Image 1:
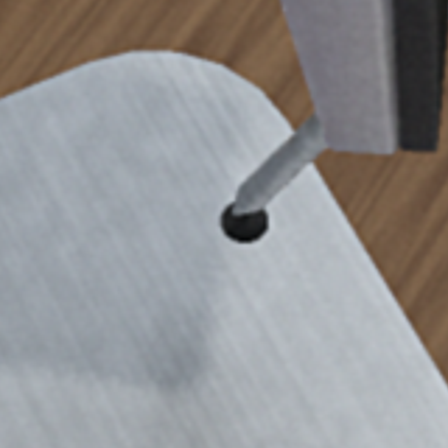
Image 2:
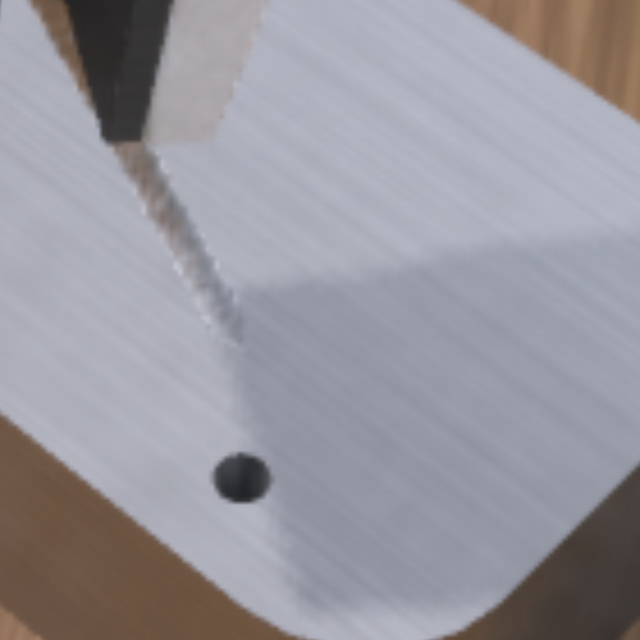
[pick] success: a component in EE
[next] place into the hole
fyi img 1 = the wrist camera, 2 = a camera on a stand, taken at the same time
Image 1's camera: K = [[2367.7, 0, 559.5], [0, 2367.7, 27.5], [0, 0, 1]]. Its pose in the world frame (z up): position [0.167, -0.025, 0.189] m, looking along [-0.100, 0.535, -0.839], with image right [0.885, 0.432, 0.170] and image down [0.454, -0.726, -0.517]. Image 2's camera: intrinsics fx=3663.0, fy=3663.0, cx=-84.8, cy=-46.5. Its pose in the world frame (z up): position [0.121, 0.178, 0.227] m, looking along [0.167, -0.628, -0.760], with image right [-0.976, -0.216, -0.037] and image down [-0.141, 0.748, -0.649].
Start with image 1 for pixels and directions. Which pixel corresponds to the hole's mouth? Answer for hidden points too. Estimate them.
(244, 221)
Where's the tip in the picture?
(234, 212)
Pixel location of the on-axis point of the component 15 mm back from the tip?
(314, 135)
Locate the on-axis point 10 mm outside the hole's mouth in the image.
(252, 159)
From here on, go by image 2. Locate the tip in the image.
(243, 350)
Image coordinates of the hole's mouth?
(241, 478)
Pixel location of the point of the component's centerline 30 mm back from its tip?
(93, 77)
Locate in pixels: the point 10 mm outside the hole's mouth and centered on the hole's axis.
(246, 391)
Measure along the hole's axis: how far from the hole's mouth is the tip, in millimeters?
8.8 mm
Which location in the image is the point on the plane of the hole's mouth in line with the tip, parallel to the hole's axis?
(239, 427)
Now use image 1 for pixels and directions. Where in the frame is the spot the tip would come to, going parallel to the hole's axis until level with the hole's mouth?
(228, 264)
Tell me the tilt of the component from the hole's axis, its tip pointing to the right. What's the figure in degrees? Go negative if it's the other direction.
-18.2
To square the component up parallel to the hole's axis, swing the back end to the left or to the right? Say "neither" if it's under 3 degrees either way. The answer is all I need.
left
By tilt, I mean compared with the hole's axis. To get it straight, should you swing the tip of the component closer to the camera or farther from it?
closer
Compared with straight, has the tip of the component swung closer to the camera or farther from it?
farther
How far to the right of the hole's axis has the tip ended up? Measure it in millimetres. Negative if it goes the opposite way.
-0.8
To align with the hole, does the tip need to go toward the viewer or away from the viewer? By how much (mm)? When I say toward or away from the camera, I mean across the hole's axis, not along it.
away, 3.8 mm
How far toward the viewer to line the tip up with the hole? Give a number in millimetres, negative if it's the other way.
-3.8
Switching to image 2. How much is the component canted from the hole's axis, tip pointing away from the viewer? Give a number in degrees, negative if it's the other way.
2.6
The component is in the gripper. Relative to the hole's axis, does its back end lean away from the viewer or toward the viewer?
toward
